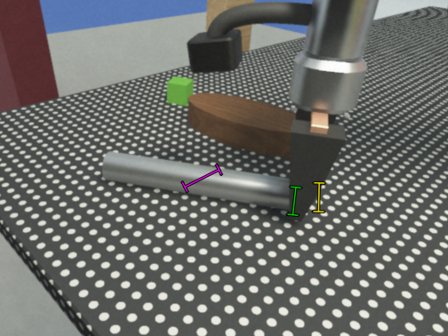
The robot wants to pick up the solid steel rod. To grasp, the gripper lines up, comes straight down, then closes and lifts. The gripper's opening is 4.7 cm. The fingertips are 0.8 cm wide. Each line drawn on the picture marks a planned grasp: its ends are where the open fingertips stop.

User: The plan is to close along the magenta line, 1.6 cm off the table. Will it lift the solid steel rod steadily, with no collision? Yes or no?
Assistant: No
